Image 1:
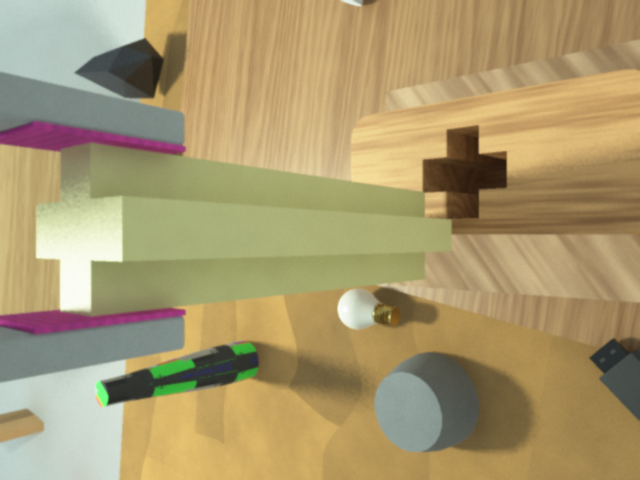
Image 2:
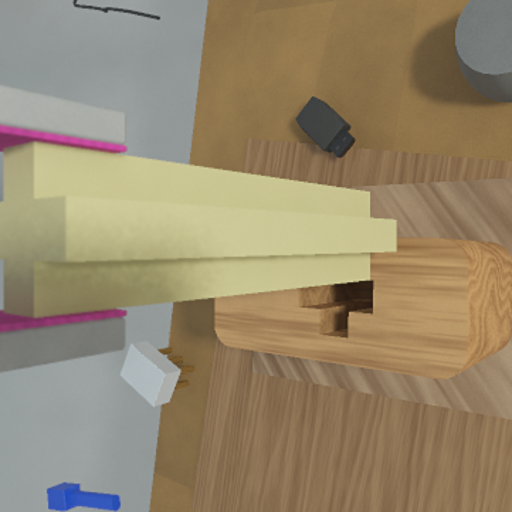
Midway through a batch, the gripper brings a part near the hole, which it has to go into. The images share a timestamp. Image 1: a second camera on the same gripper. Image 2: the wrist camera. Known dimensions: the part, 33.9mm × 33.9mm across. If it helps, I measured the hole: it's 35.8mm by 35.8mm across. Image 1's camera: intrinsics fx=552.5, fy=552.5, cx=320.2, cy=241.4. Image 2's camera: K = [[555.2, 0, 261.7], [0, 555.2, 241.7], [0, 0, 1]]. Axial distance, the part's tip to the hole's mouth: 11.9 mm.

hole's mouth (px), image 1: (462, 173)
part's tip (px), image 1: (411, 235)
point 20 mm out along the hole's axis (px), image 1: (436, 168)
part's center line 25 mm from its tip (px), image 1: (377, 235)
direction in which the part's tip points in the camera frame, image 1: [0.62, 0.00, 0.78]
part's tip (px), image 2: (356, 236)
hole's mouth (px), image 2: (334, 294)
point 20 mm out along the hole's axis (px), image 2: (309, 297)
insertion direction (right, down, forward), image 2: [0.59, 0.02, 0.81]
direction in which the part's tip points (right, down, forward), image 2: [0.62, 0.00, 0.78]
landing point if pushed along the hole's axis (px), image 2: (369, 236)
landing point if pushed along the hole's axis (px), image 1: (427, 235)
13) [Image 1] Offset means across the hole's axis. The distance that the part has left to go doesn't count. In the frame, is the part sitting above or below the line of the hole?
Below
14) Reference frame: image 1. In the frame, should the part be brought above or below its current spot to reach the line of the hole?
Above
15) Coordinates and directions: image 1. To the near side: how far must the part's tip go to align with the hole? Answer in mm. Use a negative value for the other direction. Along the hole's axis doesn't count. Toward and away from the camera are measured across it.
+13.5
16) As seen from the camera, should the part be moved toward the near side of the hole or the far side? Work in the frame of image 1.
near
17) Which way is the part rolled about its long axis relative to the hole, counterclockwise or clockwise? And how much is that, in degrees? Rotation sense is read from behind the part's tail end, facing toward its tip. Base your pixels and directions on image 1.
0°
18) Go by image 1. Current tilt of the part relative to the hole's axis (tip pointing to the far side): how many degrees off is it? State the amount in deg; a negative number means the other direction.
+2
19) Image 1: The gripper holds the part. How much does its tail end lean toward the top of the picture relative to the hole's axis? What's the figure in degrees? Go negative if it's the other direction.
+1
